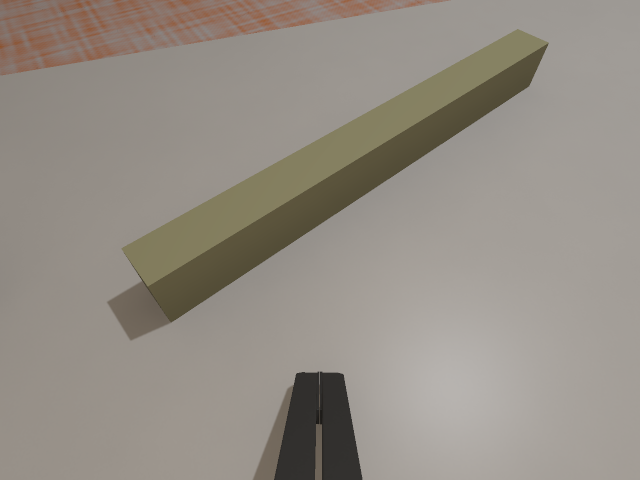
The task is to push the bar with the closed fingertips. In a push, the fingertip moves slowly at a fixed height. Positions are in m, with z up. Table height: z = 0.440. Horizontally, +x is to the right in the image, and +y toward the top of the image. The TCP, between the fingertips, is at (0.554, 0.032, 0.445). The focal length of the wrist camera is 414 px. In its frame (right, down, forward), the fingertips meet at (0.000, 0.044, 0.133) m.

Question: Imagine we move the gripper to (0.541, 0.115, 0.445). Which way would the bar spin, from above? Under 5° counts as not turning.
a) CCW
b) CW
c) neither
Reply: b
